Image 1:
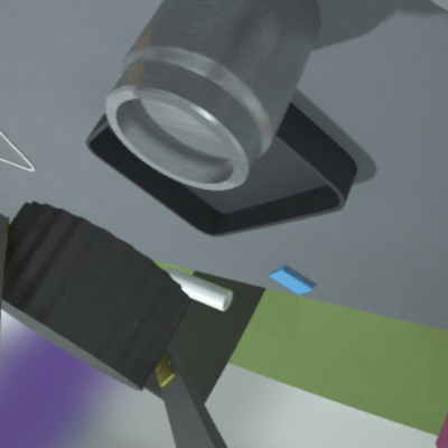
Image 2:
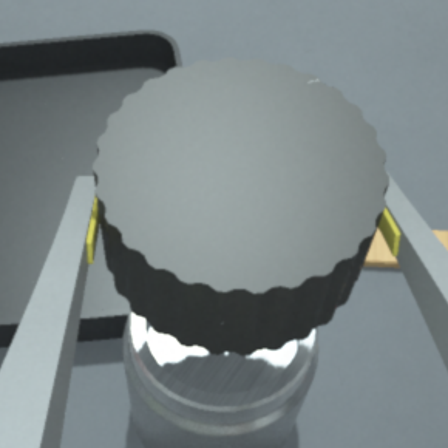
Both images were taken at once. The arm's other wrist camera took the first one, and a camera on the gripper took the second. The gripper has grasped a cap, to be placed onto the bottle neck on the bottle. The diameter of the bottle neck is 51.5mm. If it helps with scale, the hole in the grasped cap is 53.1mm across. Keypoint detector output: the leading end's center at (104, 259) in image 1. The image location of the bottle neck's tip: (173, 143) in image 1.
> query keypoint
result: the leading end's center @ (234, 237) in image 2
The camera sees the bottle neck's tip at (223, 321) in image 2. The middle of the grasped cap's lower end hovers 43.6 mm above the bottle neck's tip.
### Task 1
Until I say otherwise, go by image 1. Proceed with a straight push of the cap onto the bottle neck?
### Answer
Yes. It's lined up and straight, so slide it straight on.
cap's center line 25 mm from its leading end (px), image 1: (58, 332)
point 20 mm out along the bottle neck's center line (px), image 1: (143, 194)
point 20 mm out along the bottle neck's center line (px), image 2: (228, 286)
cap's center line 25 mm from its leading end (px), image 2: (241, 168)
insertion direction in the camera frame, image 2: [0.00, 0.72, 0.70]
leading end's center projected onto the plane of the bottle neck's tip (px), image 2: (224, 323)
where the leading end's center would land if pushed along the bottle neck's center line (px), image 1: (174, 143)
